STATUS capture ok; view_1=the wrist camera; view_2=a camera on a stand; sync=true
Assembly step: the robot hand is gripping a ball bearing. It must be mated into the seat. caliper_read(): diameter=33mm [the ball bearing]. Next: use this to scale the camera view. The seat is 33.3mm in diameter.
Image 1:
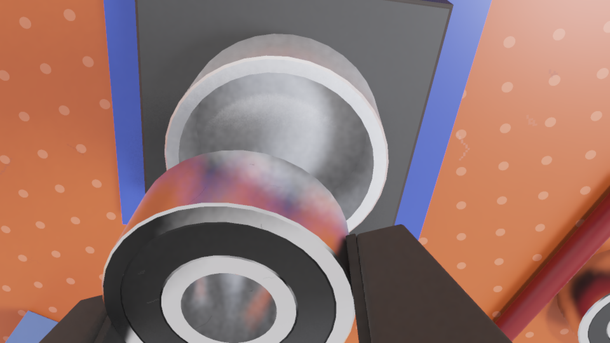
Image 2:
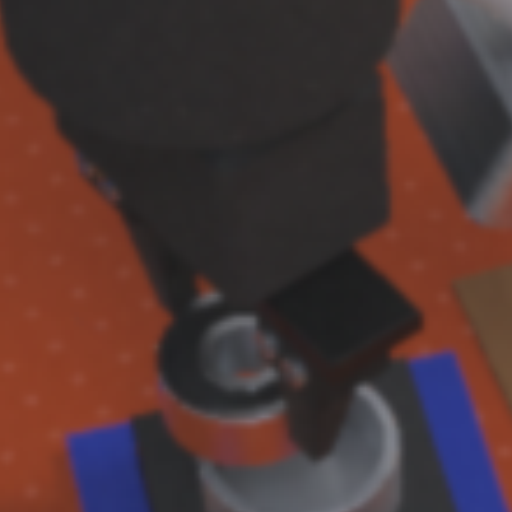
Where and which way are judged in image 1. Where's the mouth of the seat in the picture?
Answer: [276, 167]
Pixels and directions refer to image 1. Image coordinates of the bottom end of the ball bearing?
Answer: [243, 244]
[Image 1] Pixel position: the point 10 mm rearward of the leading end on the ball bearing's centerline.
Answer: [233, 290]
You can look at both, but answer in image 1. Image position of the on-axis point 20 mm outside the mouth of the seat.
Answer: [264, 239]
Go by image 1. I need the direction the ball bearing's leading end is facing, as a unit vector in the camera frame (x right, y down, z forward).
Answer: [0.02, -0.49, 0.87]
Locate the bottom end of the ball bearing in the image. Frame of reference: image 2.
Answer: [250, 397]
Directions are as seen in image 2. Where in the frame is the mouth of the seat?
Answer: [298, 442]
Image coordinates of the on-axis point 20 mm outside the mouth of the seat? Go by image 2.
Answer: [290, 376]
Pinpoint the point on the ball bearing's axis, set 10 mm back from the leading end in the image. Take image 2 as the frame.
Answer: [246, 363]
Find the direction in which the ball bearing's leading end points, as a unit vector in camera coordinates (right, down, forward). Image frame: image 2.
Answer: [-0.05, 0.66, 0.75]
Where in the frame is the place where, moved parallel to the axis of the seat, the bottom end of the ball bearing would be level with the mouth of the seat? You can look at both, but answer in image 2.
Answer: [255, 437]
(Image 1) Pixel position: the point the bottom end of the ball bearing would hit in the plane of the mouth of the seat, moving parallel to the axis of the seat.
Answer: [252, 201]
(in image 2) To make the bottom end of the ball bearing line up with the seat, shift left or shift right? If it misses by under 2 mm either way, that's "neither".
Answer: Right
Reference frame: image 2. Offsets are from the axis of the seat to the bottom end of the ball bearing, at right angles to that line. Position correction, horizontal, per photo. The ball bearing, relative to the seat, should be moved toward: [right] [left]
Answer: Right
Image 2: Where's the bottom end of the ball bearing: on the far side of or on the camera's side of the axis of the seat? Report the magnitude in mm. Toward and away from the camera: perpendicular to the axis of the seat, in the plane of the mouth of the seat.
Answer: 2.5 mm to the far side
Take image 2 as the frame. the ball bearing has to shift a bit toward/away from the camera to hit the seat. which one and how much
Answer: toward, 2.5 mm
